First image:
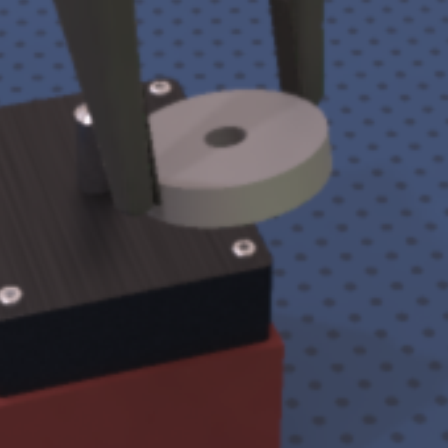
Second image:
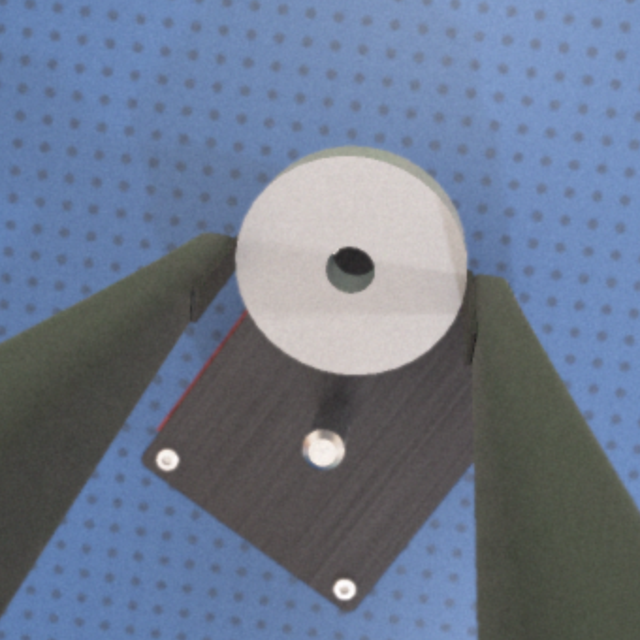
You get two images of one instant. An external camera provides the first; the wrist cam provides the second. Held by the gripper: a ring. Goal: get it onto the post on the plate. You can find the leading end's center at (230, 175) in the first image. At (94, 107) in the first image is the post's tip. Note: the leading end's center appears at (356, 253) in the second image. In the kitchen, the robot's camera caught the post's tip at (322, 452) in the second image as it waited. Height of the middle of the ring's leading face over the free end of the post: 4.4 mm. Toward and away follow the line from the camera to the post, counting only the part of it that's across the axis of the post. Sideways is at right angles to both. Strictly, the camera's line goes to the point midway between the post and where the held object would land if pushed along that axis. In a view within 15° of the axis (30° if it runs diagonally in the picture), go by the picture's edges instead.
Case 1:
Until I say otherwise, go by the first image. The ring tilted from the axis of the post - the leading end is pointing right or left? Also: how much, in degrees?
8° right

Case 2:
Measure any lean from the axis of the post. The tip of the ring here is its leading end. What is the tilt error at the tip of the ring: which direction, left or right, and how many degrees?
Right, 8°

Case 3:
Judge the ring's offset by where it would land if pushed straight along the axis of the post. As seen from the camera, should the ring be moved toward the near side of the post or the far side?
far

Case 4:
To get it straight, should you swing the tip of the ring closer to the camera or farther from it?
farther

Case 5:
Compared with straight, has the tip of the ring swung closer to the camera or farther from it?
closer
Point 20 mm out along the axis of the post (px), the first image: (93, 31)
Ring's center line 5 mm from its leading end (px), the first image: (227, 154)
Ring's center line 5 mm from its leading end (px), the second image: (352, 262)
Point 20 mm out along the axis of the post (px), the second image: (308, 496)
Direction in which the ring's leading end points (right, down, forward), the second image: [0.07, -0.30, 0.95]
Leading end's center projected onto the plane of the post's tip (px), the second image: (357, 250)
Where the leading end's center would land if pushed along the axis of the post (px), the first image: (230, 192)

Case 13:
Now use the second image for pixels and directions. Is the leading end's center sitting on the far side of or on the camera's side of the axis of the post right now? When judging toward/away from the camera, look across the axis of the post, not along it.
Camera's side

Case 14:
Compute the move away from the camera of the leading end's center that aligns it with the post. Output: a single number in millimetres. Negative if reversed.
41.4

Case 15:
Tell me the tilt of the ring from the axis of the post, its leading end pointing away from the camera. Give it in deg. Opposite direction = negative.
-12
